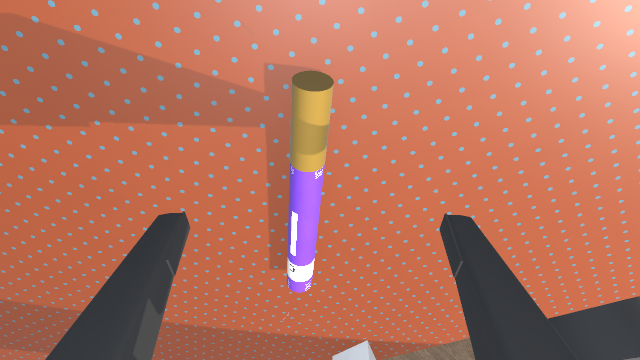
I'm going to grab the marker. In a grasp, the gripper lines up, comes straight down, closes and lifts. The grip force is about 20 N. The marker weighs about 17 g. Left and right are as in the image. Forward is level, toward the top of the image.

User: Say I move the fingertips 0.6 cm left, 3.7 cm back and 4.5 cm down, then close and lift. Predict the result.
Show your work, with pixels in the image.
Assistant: Open fingertips: (214, 200) and (392, 201)
Their height above the table: 0.6 cm
Way in: clear.
The fingers overlap it by 1.0 cm from their tips.
Width at the pads: 1.5 cm
Once gripped, the pads press on it head-on.
Weight: about 17 g
Center of mass: (304, 204), 0.0 cm horizontally from the middle of where it's gripped
The pads can hold that.
Answer: It's held firmly, and lifts cleanly.
